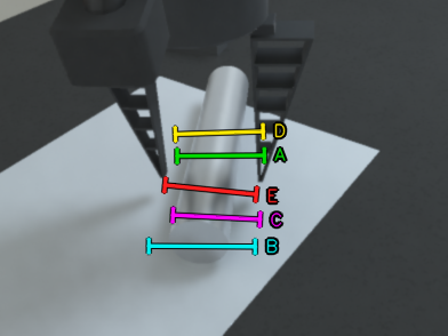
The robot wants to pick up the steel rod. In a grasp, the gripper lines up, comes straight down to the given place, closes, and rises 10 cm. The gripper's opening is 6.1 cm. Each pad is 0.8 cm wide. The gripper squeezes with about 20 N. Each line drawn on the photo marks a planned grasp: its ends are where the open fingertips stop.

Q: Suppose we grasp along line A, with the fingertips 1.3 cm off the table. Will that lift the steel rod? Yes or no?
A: Yes
